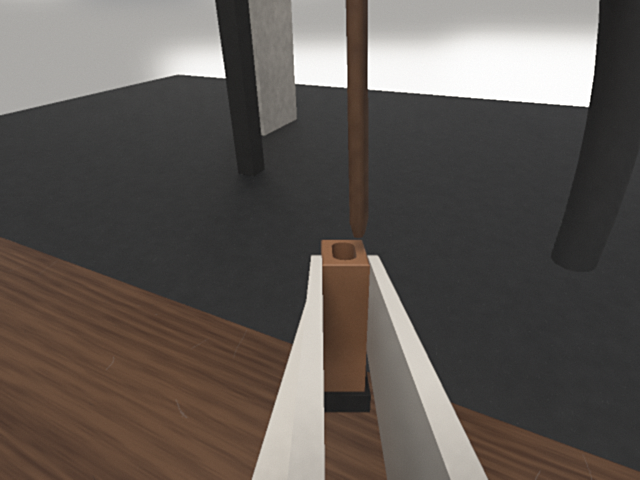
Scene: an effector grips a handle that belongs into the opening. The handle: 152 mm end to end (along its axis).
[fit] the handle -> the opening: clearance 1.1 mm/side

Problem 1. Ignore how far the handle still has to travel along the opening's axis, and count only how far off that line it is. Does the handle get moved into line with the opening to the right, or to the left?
left
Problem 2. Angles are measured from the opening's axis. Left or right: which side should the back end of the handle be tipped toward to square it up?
Right
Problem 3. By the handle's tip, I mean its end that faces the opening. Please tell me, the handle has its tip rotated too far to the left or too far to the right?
Too far to the right.
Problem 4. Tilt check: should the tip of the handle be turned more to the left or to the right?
left
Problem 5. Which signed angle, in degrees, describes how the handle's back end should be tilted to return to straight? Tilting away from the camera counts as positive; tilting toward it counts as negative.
-3°
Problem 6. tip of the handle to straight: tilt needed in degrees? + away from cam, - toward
+3°
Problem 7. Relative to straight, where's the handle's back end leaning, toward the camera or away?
It's leaning away from the camera.
